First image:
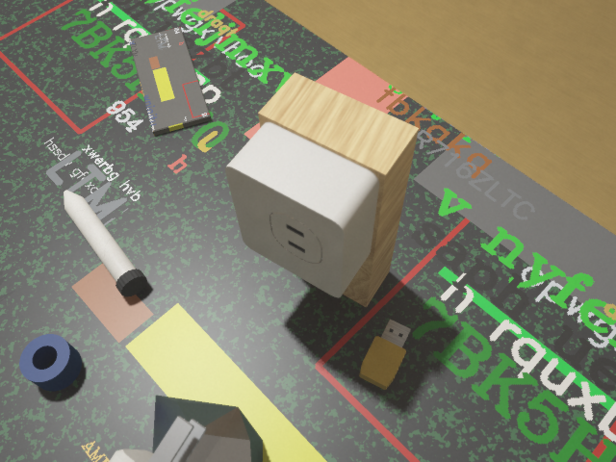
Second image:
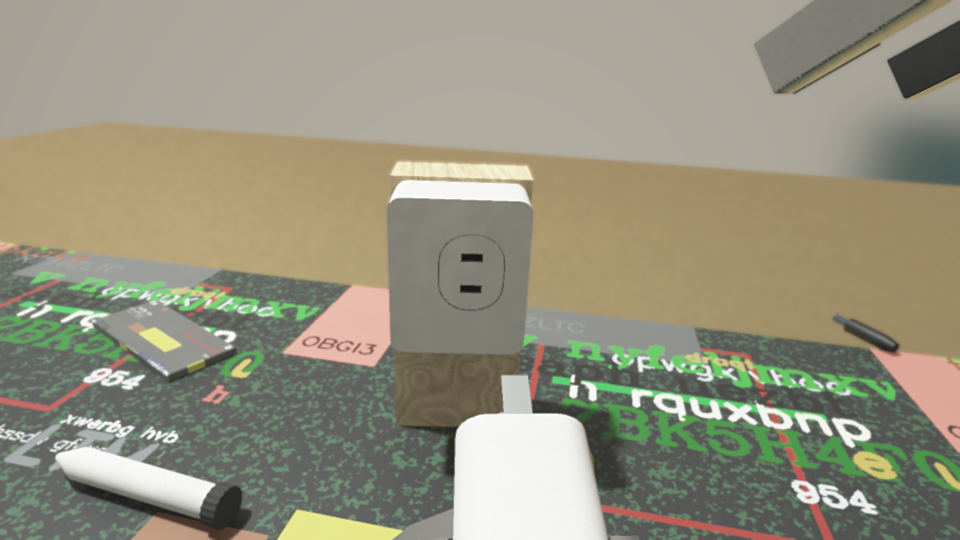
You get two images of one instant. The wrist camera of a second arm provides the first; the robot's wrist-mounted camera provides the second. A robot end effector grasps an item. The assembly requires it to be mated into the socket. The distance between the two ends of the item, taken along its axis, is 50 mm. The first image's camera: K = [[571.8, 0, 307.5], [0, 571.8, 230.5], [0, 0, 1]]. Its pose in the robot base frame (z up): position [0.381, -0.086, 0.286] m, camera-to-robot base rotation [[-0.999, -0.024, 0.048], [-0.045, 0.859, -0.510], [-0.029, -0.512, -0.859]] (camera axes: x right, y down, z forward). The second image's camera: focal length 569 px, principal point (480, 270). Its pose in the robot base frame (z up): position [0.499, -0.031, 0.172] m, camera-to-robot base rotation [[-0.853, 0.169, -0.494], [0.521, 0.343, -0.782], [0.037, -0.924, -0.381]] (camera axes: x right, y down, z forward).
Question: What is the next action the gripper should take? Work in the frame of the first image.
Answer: Tilt the item's tail end 4° to the left and 10° nearer to the camera, pivoting on its tip. Move the item 9.6 mm to the left and 3.4 mm further from the camera. Then guide it straight in.

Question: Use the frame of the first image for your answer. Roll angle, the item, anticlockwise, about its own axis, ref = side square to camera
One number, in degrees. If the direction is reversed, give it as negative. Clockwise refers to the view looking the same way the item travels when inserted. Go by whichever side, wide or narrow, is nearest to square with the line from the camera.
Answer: 19
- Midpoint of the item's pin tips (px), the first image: (193, 422)
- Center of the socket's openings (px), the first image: (295, 238)
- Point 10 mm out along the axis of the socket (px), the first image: (281, 257)
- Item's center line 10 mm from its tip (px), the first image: (175, 449)
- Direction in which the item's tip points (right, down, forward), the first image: [0.52, -0.82, 0.25]
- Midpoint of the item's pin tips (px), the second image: (513, 395)
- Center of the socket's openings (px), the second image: (471, 273)
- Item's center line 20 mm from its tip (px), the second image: (519, 462)
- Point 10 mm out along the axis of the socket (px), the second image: (471, 284)
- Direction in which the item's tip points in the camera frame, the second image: [-0.02, -0.55, 0.83]
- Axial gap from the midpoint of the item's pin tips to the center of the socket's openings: 77.5 mm
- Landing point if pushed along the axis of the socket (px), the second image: (498, 273)
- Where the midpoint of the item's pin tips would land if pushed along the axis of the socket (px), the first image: (317, 250)

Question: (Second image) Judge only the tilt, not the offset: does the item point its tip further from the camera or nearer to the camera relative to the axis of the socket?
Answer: Nearer

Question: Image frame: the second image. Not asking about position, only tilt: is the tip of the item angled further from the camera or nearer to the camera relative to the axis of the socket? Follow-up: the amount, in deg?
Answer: 11° nearer

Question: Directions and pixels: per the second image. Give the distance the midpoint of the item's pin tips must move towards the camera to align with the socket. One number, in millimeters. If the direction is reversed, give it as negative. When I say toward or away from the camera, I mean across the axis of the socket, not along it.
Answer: 0.8

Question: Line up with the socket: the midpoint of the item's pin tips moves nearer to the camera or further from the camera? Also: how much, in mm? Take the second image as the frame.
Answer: 0.8 mm nearer
